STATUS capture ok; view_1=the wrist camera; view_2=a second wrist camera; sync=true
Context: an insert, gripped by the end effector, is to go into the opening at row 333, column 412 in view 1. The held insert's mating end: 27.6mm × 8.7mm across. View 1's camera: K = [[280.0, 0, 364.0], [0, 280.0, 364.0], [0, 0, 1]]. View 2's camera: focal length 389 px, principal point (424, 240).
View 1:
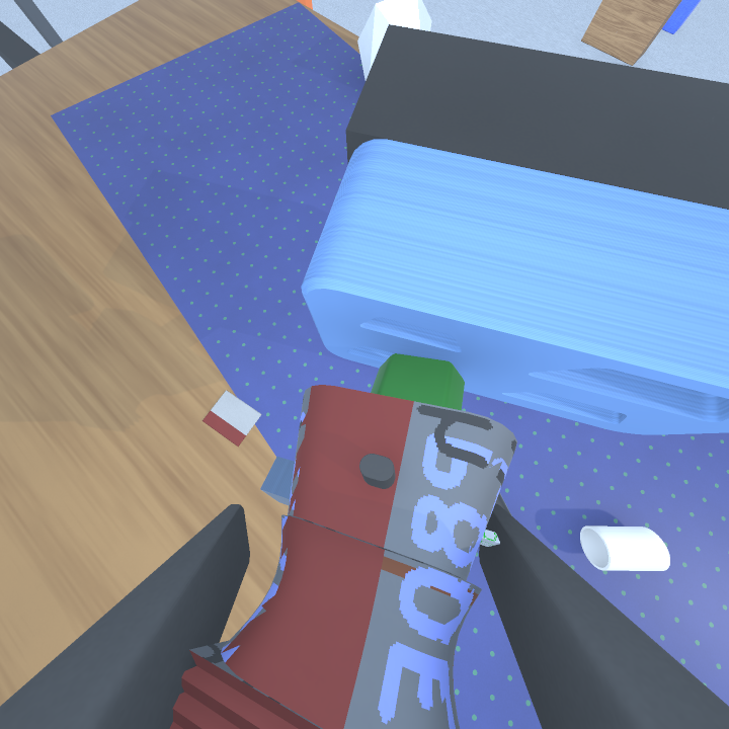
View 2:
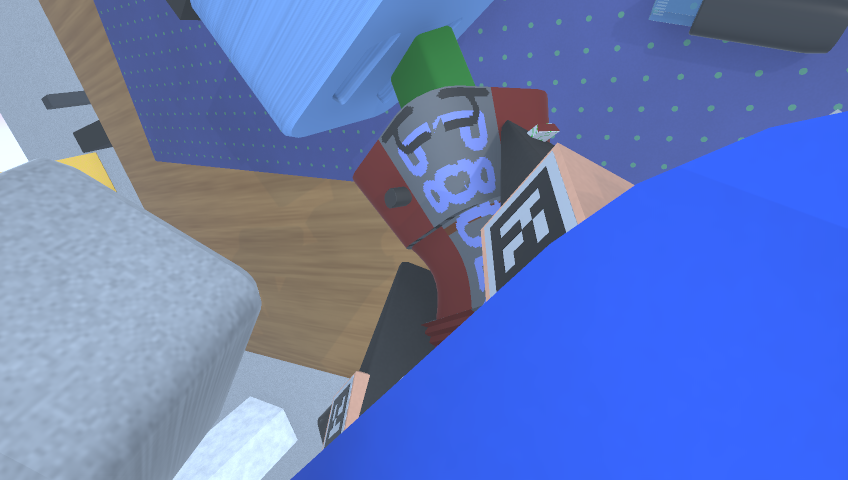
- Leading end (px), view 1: (420, 365)
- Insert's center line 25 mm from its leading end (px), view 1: (403, 437)
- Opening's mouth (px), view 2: (360, 72)
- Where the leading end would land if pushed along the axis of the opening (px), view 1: (422, 359)
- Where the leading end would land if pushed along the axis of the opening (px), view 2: (410, 52)

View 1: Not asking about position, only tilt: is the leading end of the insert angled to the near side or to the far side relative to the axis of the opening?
Far side
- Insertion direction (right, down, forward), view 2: [-0.58, -0.81, -0.06]

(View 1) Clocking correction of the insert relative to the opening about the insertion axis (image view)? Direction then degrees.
CW 14 deg

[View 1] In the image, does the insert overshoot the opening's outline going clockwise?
No.
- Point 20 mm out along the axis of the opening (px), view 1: (393, 408)

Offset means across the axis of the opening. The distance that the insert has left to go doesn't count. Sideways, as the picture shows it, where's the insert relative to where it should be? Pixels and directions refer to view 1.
Too far right

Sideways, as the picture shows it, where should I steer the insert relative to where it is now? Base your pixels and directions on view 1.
Further left
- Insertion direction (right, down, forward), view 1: [0.27, -0.93, 0.26]
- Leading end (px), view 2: (414, 58)

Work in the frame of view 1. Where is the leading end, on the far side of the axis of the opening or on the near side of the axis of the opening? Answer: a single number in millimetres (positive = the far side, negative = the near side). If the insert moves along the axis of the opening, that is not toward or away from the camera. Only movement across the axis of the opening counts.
18.3

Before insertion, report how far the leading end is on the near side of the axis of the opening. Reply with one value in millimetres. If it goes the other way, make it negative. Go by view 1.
-18.3
